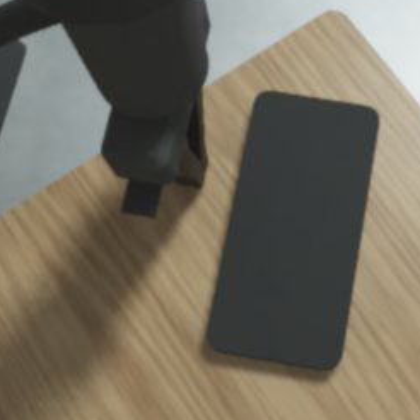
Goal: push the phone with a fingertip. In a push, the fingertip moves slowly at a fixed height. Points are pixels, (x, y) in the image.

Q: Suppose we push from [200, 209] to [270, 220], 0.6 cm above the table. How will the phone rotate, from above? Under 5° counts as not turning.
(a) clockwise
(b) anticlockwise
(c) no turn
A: c
